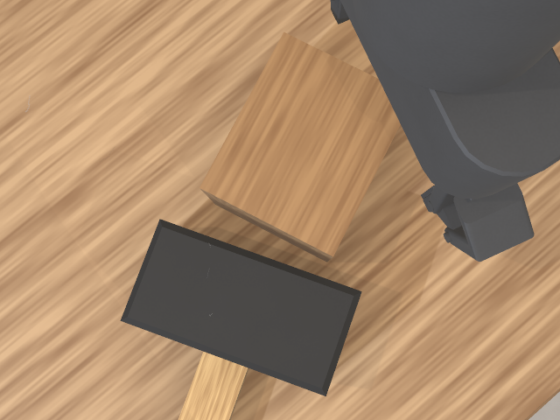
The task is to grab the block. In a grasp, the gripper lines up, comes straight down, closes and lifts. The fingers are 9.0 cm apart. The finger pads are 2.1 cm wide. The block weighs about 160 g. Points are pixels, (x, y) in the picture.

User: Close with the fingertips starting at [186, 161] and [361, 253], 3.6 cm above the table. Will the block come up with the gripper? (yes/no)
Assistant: yes
